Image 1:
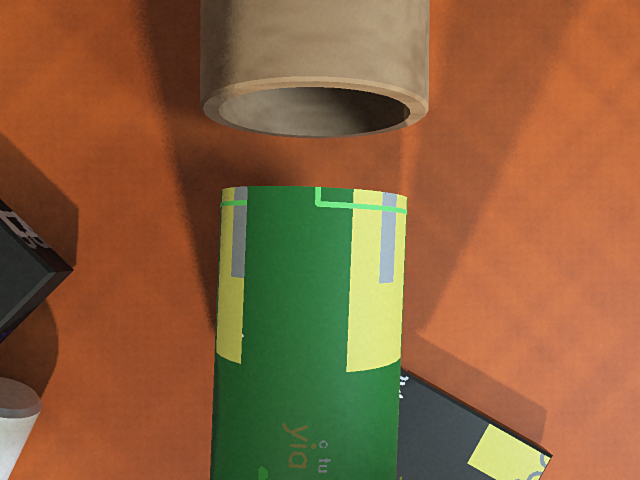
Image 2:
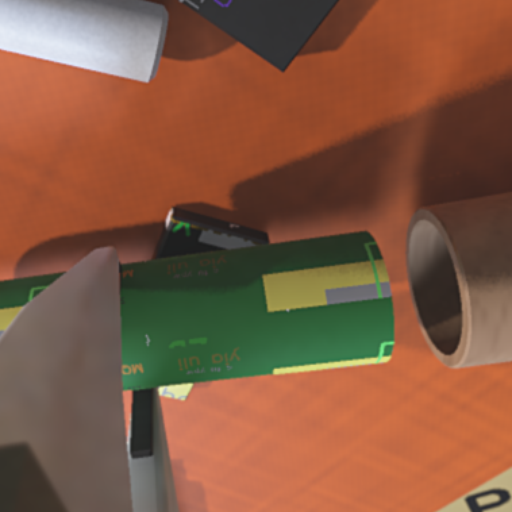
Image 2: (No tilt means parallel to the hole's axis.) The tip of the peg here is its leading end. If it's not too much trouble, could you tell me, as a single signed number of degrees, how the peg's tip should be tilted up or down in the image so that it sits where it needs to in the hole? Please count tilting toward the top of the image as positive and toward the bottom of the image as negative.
+2°
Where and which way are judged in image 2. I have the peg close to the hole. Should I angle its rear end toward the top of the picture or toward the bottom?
Bottom
